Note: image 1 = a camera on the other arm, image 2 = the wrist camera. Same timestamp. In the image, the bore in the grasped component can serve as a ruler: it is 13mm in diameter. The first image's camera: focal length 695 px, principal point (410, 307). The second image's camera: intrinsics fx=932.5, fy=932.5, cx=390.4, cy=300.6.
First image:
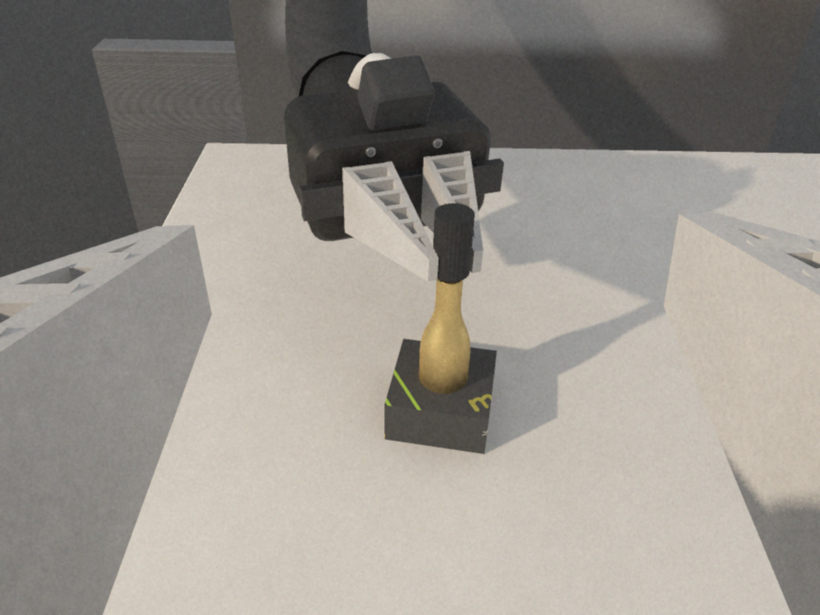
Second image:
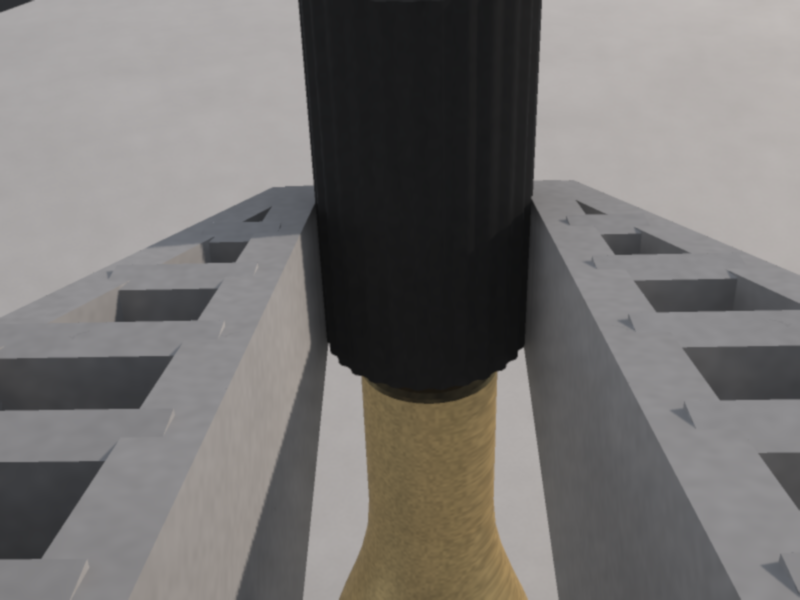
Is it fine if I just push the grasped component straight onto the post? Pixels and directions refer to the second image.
Yes. It's lined up and straight, so guide it straight on.
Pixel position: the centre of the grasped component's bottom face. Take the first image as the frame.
(450, 271)
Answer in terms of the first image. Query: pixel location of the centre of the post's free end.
(450, 276)
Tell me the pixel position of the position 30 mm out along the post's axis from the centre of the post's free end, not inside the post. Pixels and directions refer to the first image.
(453, 217)
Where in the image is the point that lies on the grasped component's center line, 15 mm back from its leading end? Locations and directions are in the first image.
(452, 242)
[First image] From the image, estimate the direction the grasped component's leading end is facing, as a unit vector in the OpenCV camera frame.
[-0.02, 0.79, 0.61]
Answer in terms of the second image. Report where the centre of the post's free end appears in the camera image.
(428, 359)
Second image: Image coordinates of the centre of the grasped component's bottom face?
(426, 331)
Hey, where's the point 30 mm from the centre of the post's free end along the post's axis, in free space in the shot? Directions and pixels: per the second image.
(423, 3)
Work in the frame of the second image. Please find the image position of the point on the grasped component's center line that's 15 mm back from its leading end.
(422, 165)
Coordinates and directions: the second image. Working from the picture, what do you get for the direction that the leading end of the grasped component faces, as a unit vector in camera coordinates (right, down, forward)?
[0.04, 0.86, 0.52]
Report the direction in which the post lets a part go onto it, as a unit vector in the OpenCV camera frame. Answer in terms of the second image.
[0.03, 0.86, 0.51]
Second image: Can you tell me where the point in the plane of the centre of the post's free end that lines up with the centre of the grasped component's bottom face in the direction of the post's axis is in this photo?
(426, 359)
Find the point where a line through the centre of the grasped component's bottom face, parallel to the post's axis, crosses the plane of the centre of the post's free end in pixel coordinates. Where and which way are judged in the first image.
(450, 276)
